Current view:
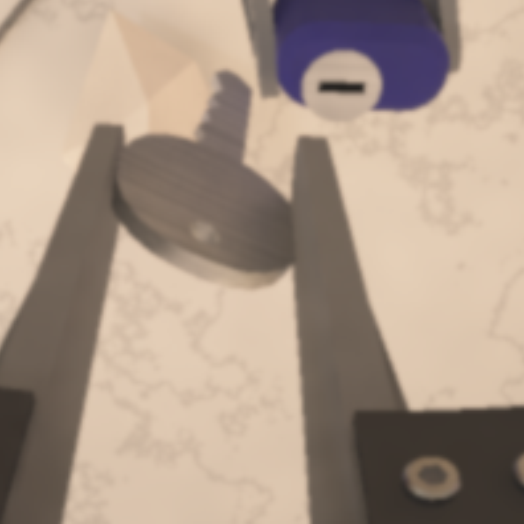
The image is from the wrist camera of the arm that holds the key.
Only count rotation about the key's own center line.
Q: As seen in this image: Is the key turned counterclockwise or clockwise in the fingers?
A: clockwise

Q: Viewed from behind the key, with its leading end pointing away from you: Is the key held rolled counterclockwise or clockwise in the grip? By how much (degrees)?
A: 22.8° clockwise

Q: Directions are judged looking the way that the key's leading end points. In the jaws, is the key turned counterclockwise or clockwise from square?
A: clockwise
